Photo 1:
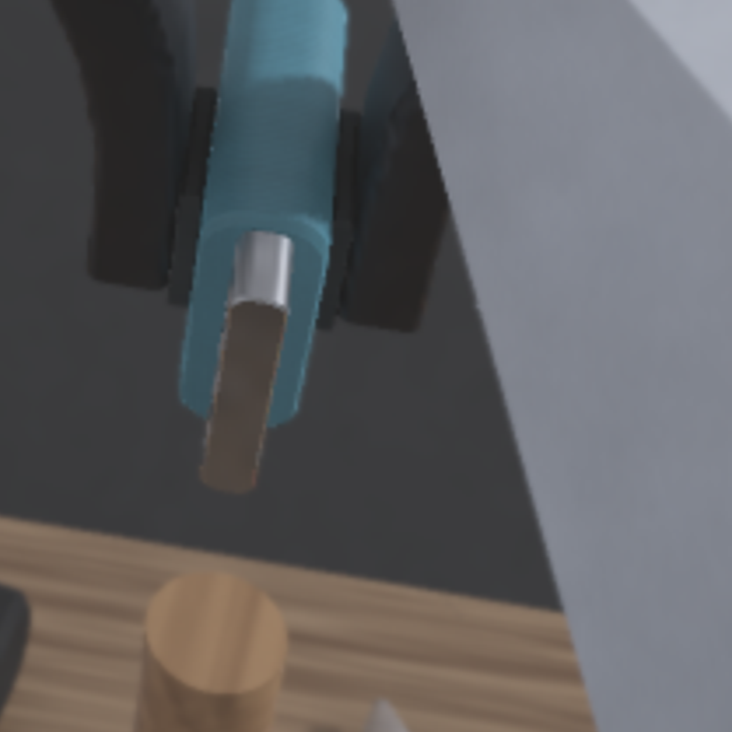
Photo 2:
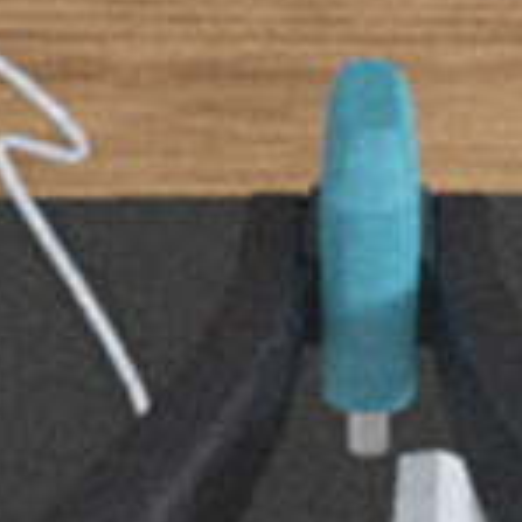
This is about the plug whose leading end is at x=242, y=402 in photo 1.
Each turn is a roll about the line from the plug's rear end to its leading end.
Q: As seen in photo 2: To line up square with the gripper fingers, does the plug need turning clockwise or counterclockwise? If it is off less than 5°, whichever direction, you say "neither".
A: neither
